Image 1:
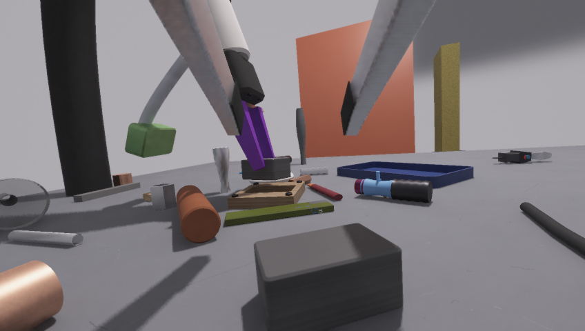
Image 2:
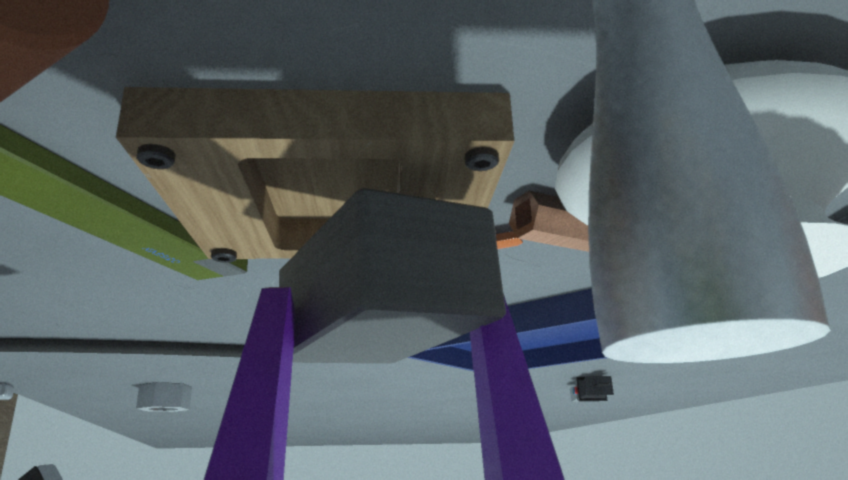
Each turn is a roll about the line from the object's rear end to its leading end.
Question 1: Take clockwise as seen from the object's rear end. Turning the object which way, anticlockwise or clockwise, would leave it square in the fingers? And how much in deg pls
anticlockwise, 25.2°
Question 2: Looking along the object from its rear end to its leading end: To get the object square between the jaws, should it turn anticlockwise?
yes
